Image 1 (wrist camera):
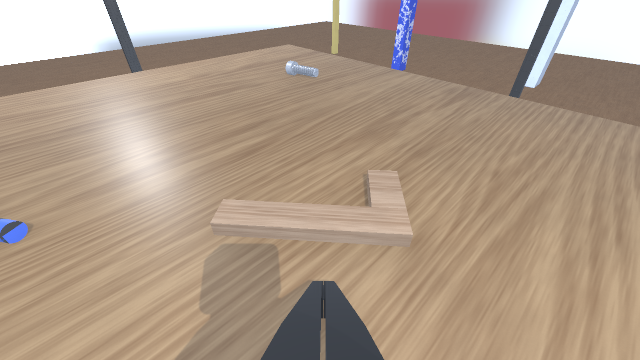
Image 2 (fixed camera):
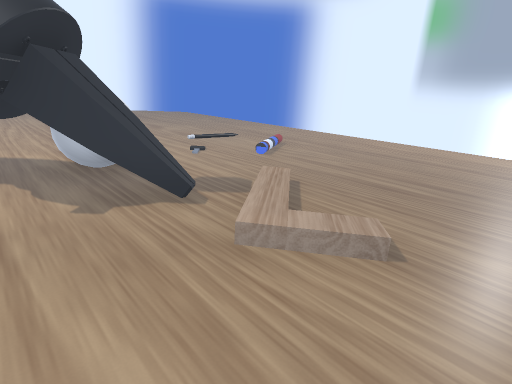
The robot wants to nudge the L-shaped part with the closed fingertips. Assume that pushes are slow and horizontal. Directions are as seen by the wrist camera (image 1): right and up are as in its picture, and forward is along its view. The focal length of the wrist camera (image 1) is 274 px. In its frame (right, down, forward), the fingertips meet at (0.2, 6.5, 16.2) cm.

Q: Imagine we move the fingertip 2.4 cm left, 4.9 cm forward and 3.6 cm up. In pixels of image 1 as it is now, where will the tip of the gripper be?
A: (291, 216)

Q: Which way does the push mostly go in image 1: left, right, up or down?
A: up

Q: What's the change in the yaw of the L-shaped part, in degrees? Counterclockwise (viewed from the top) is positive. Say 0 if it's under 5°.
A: -14
